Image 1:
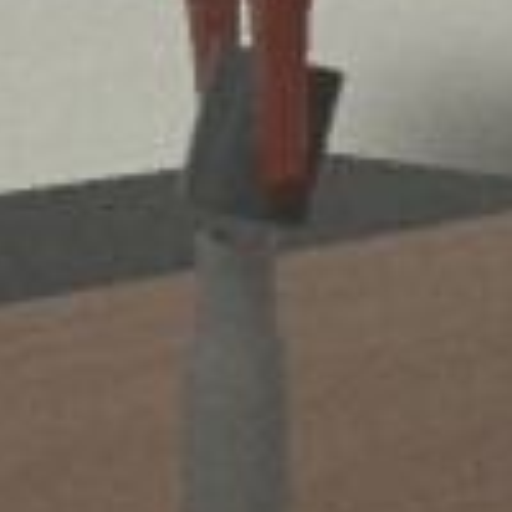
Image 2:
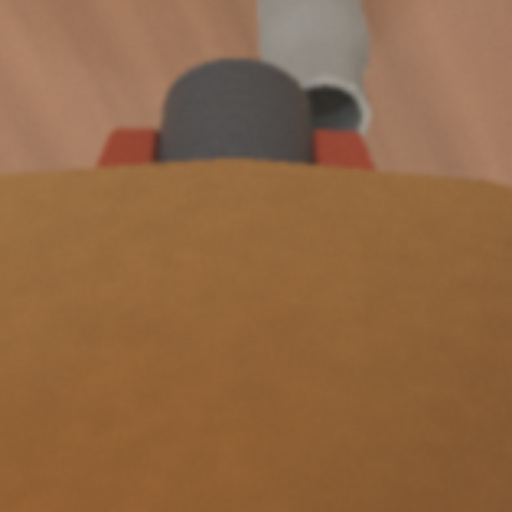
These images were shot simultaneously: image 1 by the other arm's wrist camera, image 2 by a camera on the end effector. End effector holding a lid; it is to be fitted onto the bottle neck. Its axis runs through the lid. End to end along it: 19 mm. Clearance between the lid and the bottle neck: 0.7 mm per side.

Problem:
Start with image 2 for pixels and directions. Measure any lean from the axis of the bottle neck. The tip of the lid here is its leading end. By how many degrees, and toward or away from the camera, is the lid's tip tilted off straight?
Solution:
15 degrees, toward the camera.

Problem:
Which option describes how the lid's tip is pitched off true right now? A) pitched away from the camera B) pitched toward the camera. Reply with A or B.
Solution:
B

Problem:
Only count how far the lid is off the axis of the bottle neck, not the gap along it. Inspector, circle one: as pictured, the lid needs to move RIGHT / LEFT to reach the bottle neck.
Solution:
Right

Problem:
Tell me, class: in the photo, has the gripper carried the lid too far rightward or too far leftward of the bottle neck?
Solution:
It has carried it too far leftward.

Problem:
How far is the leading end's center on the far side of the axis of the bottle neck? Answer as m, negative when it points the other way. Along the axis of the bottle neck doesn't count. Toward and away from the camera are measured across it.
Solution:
-0.004

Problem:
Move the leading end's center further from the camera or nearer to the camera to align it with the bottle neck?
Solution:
further
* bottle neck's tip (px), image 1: (236, 236)
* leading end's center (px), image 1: (240, 211)
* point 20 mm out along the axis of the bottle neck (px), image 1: (237, 75)
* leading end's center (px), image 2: (236, 113)
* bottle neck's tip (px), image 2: (324, 118)
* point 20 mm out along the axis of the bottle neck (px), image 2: (336, 209)
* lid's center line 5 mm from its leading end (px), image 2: (236, 144)
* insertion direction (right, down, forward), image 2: [0.00, -0.48, 0.88]
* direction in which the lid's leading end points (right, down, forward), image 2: [0.01, -0.69, 0.72]
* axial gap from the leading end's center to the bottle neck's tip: 0.005 m
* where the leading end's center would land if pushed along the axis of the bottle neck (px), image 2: (236, 94)
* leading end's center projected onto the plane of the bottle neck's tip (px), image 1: (240, 251)
